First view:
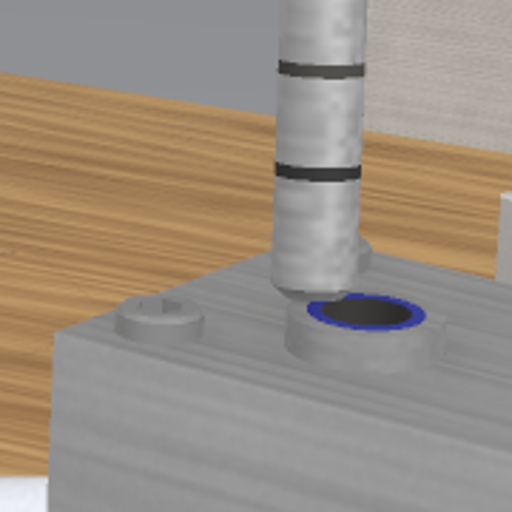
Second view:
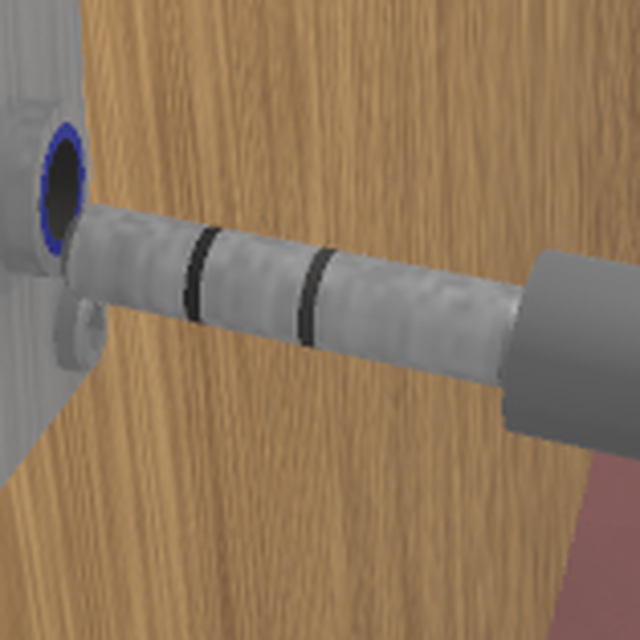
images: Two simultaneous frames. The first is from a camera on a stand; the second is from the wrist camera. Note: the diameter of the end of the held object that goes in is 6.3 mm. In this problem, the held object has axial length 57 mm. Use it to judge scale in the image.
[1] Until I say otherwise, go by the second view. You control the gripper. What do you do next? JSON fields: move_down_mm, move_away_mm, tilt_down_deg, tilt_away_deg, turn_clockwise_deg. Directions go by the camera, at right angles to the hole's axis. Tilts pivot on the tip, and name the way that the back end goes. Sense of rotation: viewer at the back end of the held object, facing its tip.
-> {"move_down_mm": -3.7, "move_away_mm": -2.2, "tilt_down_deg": -6, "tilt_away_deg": 3, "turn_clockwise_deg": 0}
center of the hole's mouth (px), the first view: [366, 312]
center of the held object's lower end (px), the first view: [313, 296]
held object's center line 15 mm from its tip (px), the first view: [320, 93]
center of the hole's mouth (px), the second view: [62, 189]
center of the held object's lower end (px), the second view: [74, 247]
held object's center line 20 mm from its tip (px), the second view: [368, 308]
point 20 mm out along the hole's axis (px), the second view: [368, 213]
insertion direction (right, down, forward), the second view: [-0.91, -0.09, 0.41]
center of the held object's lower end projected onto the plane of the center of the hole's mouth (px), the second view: [68, 247]
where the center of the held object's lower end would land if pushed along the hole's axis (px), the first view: [312, 301]

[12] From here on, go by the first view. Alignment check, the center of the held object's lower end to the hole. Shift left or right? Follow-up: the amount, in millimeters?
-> 4.0 mm right

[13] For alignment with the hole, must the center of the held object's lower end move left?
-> no
